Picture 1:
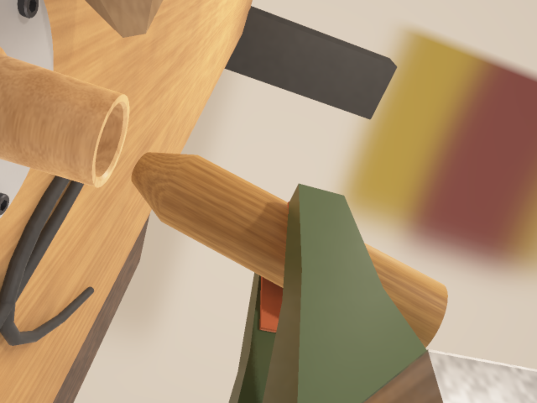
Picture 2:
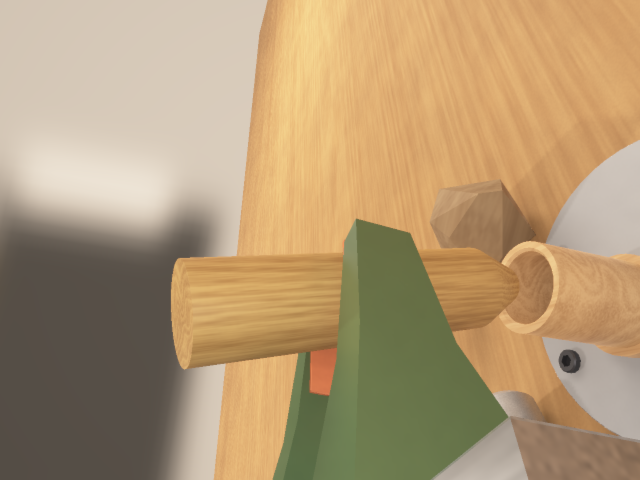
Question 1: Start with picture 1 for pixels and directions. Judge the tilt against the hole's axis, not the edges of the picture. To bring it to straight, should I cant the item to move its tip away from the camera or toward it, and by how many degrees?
Tip toward the camera, 12°

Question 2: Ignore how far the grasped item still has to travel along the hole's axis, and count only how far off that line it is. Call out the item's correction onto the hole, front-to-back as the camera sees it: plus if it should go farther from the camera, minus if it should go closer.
+0.7 mm

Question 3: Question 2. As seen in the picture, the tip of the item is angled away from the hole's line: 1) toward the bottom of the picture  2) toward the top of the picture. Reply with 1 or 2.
2

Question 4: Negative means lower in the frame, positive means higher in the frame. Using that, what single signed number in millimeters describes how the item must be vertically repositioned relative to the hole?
+3.9 mm
